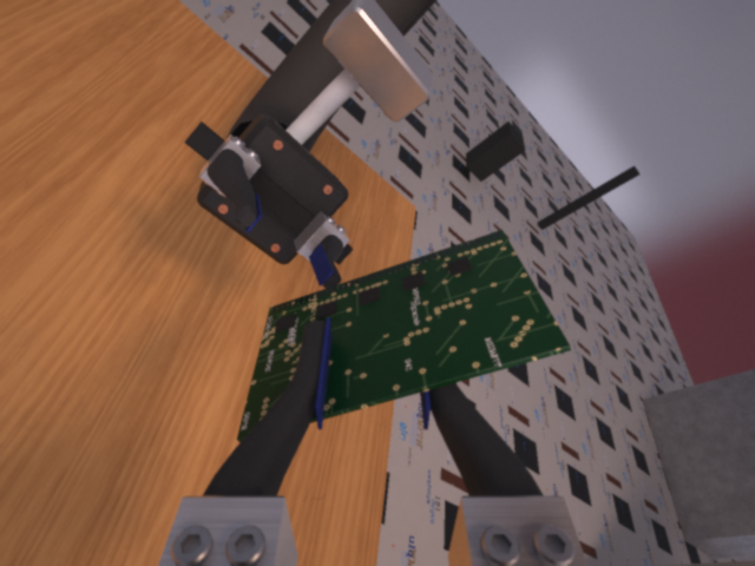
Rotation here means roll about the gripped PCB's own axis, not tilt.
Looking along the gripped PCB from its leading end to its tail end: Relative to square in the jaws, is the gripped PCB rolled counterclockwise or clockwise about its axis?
Clockwise
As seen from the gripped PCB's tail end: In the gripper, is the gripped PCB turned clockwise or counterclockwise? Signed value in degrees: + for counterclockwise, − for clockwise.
21
